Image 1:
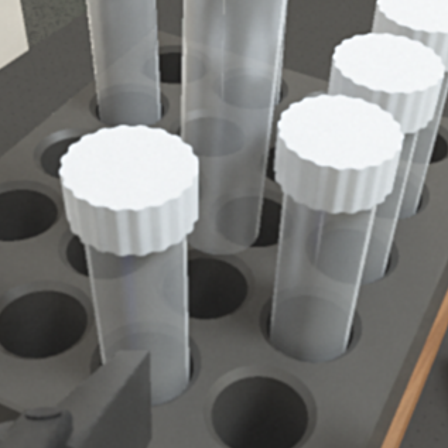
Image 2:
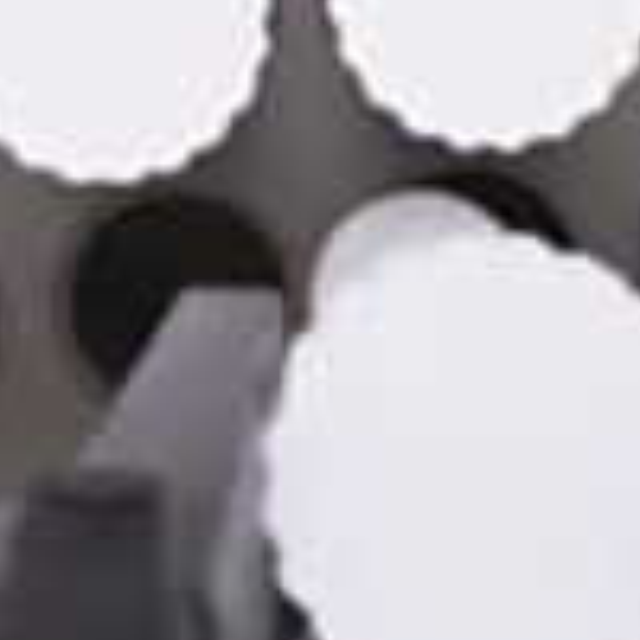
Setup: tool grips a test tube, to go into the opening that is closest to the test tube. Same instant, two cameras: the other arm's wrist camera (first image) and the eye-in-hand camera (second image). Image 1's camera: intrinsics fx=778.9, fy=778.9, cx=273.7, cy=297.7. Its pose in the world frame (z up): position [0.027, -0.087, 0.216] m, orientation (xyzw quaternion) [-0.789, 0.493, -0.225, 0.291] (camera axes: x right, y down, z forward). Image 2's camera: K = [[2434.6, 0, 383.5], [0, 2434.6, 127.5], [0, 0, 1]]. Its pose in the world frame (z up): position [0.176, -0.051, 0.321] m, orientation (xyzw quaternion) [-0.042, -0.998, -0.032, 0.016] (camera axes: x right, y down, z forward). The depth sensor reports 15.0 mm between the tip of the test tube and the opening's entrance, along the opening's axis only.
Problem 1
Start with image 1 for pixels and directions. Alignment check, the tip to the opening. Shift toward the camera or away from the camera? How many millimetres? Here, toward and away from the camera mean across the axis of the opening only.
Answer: 5 mm toward

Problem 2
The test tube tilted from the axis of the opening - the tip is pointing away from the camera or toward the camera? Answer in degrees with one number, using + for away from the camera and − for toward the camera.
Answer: 1

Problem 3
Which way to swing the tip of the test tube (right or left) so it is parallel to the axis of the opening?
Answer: Right

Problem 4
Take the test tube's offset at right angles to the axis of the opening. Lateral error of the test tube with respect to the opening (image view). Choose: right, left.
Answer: Right

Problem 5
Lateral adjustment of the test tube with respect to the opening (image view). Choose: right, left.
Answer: Left
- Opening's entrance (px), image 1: (205, 282)
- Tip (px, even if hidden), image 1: (219, 229)
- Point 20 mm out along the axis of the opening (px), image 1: (205, 228)
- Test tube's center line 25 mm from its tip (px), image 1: (224, 154)
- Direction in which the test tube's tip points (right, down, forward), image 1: [-0.10, 0.67, 0.74]
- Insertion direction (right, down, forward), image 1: [-0.07, 0.68, 0.73]
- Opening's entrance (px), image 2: (471, 278)
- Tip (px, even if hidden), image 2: (418, 295)
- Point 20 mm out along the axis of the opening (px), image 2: (485, 303)
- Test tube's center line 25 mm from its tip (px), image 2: (429, 321)
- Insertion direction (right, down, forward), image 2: [-0.03, -0.06, 1.00]
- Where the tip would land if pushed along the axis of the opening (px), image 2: (412, 277)
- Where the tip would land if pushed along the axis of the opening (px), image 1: (218, 268)

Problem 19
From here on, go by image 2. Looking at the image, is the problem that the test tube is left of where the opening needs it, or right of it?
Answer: It's left of it.

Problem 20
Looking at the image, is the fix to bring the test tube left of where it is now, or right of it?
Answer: The fix is to bring it right.
